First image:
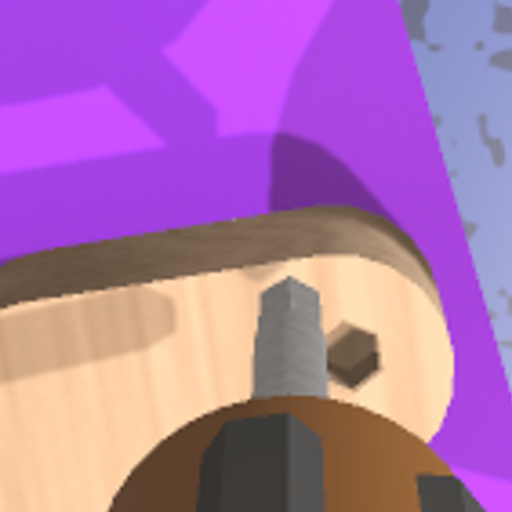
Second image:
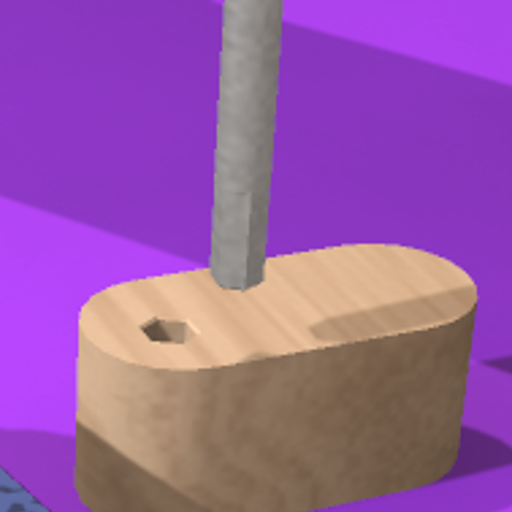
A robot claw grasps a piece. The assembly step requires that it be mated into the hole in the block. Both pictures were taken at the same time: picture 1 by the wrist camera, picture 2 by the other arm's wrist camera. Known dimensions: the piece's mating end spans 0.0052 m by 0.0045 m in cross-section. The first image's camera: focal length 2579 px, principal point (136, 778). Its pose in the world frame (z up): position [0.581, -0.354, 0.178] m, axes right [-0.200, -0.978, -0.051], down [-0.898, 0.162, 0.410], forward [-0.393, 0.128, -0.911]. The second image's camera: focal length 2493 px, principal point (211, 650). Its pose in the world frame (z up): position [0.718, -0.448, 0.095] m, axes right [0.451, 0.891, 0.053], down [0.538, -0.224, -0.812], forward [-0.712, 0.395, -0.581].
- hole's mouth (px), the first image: (346, 357)
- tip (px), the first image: (289, 308)
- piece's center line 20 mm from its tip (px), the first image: (290, 385)
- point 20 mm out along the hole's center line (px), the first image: (353, 430)
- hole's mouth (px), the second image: (169, 329)
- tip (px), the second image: (236, 280)
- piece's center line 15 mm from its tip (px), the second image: (245, 129)
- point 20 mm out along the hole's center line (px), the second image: (179, 136)
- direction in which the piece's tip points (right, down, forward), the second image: [-0.05, 0.82, 0.57]
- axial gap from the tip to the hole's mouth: 8 mm
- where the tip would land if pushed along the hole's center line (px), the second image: (231, 354)
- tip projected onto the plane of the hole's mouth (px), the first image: (289, 284)
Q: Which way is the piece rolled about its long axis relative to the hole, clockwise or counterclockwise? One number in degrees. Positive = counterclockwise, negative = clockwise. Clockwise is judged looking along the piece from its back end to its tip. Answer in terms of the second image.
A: -8
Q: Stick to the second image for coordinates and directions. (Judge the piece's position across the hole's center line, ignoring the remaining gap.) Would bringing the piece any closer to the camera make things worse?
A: Yes
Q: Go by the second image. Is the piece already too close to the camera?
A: Yes
